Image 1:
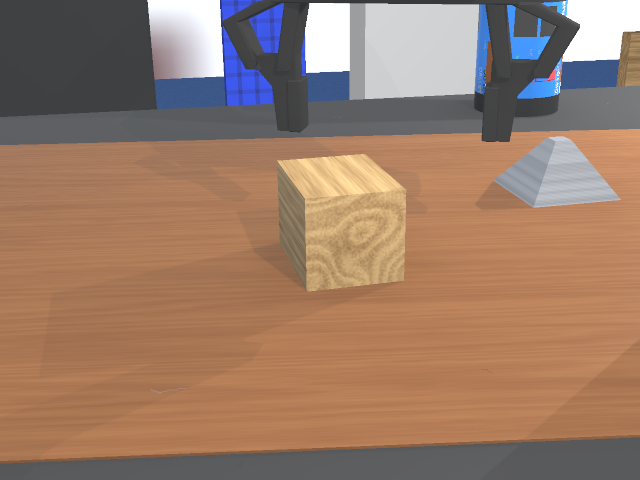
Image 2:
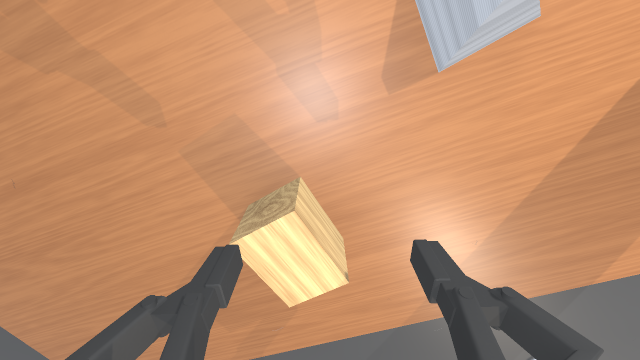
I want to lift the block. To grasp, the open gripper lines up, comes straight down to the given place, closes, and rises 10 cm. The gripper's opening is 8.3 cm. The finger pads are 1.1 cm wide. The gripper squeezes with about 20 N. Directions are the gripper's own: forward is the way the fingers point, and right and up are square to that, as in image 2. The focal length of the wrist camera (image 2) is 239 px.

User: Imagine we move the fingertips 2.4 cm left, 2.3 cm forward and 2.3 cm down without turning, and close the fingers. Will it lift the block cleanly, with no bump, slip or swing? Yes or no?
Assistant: Yes
